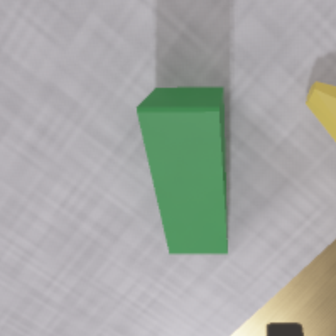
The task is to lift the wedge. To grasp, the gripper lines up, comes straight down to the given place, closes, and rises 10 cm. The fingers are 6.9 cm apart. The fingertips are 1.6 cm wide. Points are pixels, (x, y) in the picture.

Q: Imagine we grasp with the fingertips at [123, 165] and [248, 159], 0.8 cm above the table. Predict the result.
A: It's held firmly, and lifts cleanly.
